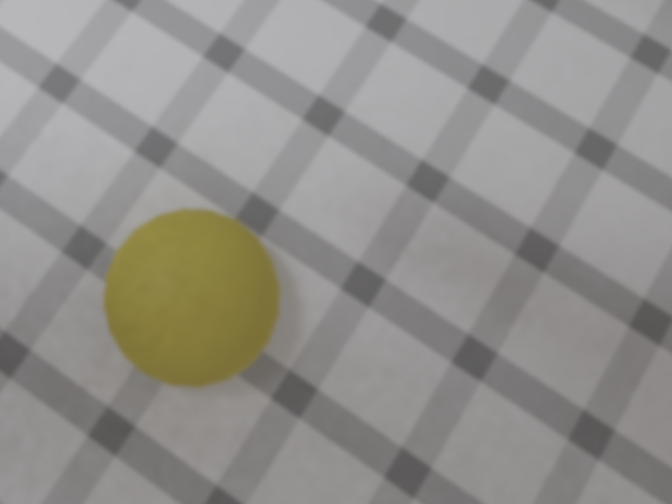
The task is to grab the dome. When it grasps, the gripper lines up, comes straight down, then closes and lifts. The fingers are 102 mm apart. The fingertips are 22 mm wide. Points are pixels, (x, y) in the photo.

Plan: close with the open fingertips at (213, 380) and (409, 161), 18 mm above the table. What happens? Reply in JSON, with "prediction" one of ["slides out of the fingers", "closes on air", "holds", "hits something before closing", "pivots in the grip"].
{"prediction": "hits something before closing"}
